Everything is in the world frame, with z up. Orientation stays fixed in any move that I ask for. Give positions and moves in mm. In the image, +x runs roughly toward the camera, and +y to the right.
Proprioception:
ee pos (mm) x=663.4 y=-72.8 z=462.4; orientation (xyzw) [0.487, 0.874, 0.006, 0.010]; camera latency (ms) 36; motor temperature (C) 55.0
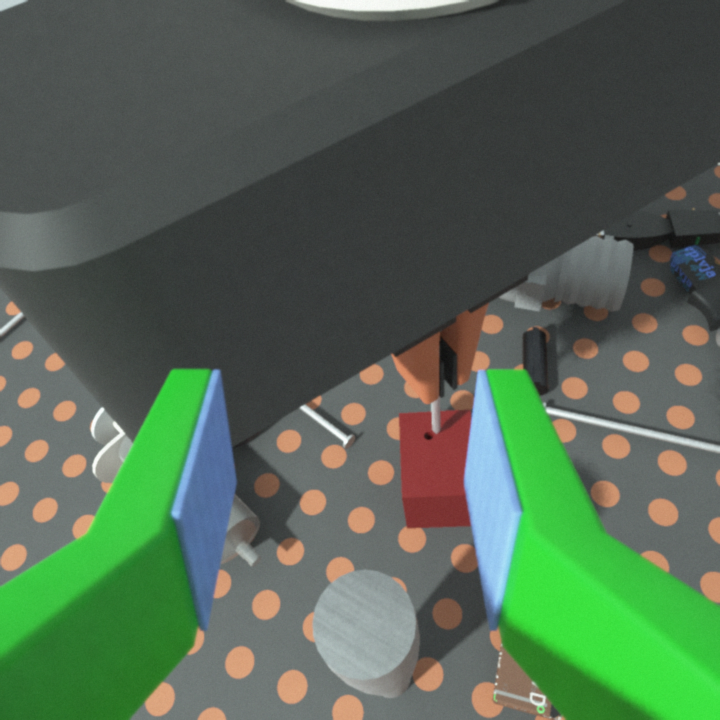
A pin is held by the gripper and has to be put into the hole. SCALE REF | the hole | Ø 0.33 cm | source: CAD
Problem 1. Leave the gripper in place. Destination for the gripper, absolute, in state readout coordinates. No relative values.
x=663.4 y=-72.8 z=462.4
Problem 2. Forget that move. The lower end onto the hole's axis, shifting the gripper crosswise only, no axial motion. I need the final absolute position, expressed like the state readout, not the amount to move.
x=663.7 y=-75.7 z=462.4
